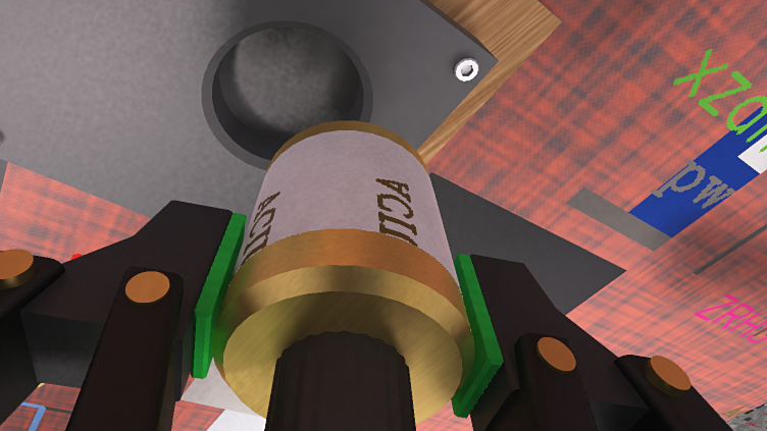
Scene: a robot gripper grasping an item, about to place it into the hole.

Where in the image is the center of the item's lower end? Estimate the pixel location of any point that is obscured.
(347, 190)
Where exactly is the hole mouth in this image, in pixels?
(288, 105)
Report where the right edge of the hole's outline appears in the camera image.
(364, 103)
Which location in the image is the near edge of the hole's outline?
(283, 30)
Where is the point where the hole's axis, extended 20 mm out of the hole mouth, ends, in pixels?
(285, 153)
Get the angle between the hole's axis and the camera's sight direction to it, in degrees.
28°
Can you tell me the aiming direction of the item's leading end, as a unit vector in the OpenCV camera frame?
[0.03, -0.50, 0.86]
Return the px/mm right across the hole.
4.3
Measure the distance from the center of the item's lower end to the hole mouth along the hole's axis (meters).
0.0192 m
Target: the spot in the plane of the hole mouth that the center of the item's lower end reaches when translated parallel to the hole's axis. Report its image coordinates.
(341, 141)
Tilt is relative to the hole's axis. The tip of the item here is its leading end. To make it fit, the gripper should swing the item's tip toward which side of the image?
Left
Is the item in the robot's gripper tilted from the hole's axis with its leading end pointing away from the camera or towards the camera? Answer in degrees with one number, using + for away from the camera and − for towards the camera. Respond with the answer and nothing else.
4
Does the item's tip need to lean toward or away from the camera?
It needs to lean toward the camera.
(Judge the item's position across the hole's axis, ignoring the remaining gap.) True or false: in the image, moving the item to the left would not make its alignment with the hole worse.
True
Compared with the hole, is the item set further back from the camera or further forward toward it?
Further back
